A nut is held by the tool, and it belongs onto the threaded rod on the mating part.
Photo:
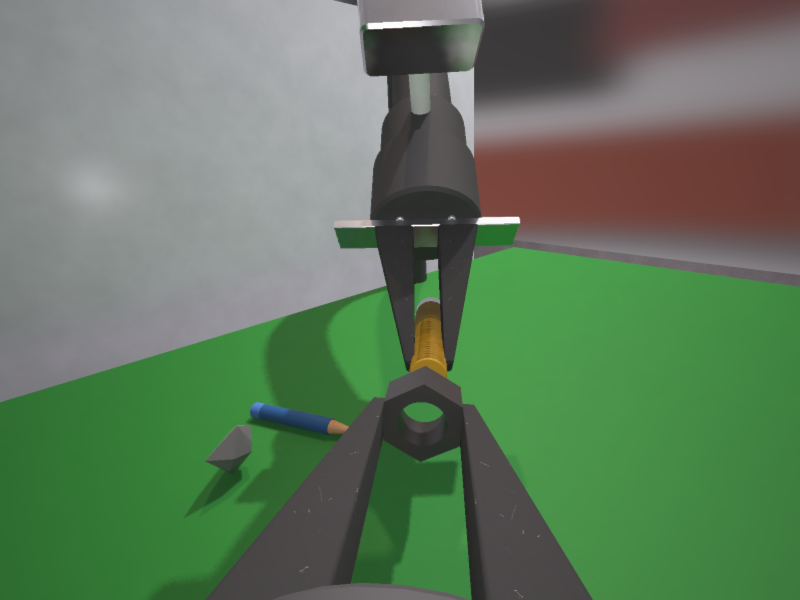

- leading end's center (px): (423, 402)
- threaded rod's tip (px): (428, 375)
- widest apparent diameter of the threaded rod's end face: 35 px
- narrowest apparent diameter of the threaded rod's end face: 32 px
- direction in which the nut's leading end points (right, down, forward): [0.09, -0.28, 0.96]
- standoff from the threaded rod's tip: 22.0 mm
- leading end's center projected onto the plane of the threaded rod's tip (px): (425, 379)
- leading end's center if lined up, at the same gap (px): (427, 398)
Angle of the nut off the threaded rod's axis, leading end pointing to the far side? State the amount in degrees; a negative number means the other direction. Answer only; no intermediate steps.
0
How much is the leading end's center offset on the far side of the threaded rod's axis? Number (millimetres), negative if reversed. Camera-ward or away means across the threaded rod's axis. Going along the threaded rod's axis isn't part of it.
2.1
